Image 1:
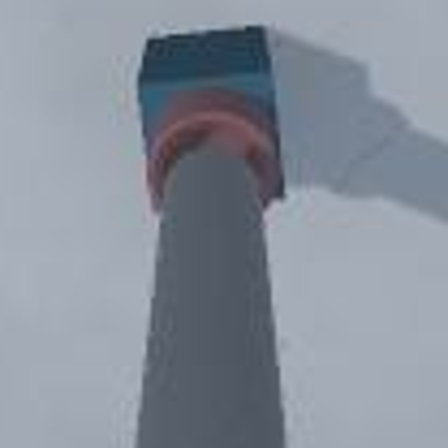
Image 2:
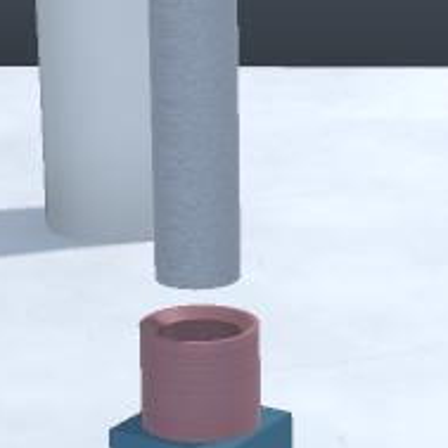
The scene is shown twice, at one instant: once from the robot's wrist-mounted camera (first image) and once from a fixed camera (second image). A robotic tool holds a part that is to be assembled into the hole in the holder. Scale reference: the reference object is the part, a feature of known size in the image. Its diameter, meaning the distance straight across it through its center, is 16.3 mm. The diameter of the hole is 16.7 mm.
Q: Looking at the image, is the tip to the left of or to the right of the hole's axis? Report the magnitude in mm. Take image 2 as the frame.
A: 0.1 mm left
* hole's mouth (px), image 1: (212,175)
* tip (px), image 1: (212,193)
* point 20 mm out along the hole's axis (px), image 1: (212,214)
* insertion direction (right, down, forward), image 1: [0.02, -0.20, 0.98]
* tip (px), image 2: (197,276)
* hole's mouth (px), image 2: (199,323)
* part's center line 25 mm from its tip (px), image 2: (195,148)
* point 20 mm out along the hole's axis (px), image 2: (197,222)
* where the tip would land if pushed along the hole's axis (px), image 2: (198,323)
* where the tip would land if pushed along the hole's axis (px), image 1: (212,176)

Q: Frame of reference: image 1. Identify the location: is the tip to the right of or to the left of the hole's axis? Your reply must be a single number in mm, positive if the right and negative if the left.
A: 0.0
